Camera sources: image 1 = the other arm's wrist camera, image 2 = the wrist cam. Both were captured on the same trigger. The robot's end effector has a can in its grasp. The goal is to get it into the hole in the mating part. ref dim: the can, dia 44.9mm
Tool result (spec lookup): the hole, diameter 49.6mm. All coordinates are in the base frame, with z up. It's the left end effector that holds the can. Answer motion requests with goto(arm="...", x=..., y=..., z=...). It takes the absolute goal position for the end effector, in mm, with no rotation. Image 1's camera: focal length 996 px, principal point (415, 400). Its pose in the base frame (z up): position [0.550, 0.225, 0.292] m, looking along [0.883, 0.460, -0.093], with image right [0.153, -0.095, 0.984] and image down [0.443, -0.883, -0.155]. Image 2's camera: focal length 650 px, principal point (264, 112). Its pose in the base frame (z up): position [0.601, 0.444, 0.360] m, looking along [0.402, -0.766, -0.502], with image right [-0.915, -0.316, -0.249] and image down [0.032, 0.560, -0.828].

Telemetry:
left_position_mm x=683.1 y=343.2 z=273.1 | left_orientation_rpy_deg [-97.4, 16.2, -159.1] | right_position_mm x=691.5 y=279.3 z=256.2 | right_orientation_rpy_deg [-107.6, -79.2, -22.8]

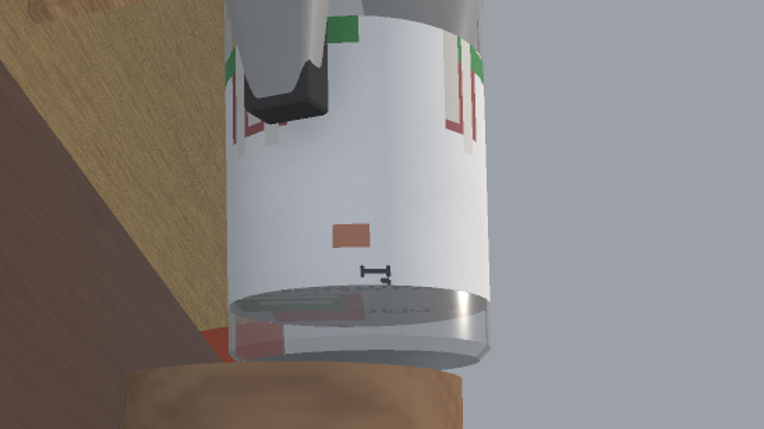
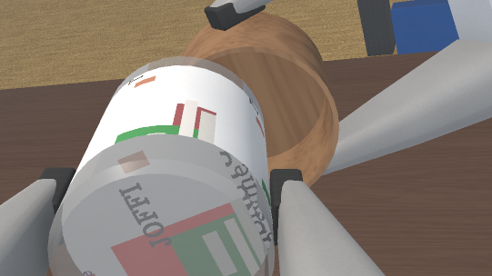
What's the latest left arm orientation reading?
[-97.4, 16.2, -159.1]
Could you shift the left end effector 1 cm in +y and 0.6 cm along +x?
goto(arm="left", x=689.1, y=353.2, z=273.1)
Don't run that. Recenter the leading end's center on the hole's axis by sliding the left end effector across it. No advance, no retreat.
goto(arm="left", x=666.9, y=337.9, z=265.3)
